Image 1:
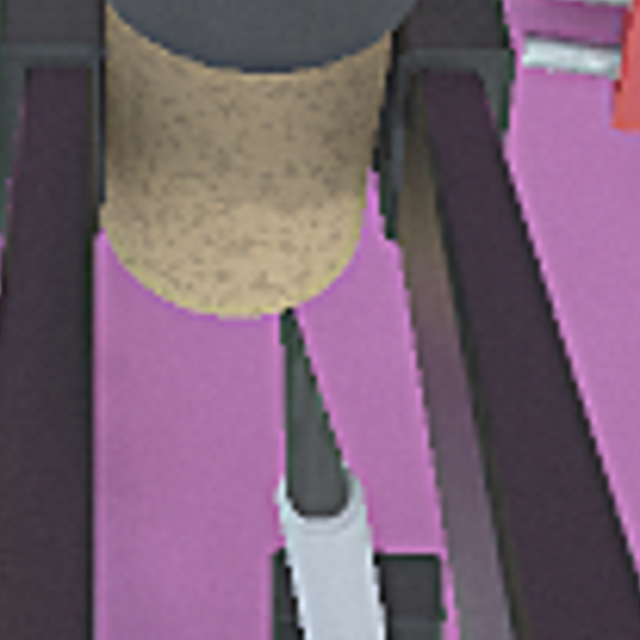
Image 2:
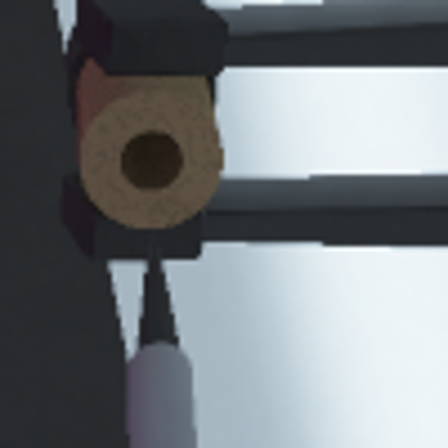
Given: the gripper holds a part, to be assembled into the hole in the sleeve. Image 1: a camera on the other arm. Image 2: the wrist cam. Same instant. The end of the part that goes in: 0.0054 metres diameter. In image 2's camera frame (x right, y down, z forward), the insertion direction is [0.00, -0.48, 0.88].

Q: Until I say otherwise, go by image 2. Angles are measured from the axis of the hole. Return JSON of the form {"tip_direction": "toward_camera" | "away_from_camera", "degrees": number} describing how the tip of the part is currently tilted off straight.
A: {"tip_direction": "toward_camera", "degrees": 9}
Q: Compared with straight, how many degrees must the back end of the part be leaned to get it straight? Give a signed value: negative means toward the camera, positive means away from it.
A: -9°
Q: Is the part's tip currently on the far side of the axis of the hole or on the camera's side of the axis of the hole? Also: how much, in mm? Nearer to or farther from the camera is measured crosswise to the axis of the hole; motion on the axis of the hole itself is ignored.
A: far side, 4.8 mm
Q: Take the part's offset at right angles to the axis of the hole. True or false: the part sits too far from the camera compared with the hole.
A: True
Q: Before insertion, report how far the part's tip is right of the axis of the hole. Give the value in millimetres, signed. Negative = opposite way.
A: -1.1
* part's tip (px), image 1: (287, 311)
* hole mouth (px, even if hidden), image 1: (231, 205)
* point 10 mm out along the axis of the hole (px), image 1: (224, 283)
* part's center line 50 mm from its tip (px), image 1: (341, 614)
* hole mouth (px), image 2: (151, 161)
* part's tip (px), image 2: (152, 236)
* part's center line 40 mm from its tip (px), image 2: (162, 432)
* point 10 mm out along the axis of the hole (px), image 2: (155, 188)
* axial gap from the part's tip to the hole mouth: 13.6 mm
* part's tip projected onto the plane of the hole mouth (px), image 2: (147, 197)
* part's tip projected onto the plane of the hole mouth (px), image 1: (300, 206)
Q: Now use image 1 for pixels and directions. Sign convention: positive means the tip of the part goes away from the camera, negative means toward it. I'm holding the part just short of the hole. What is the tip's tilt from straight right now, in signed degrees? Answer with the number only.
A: -2
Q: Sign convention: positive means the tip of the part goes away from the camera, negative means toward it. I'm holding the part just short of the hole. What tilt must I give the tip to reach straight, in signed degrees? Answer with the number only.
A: 2
